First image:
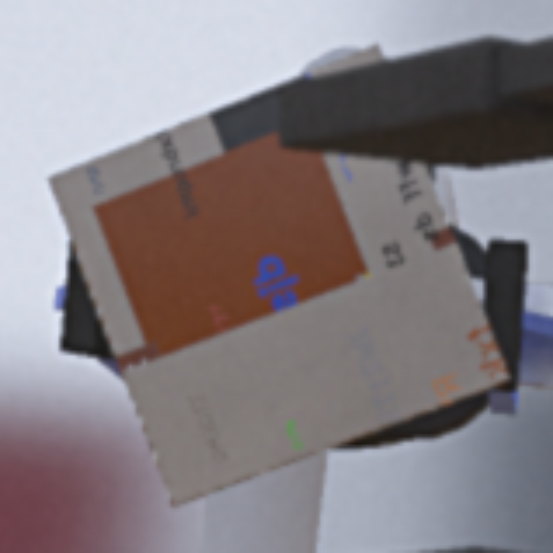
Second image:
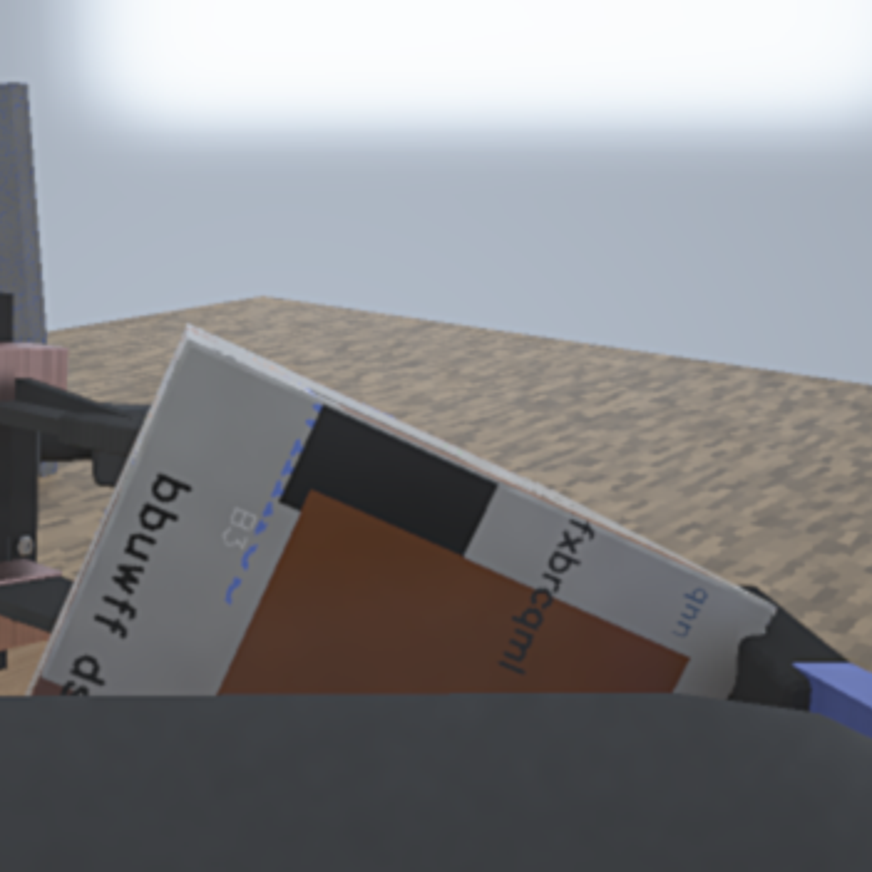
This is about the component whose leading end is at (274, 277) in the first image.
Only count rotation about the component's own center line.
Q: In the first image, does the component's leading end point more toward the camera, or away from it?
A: toward
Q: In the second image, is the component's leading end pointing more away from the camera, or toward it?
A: away
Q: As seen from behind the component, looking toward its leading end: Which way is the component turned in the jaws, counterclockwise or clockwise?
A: clockwise
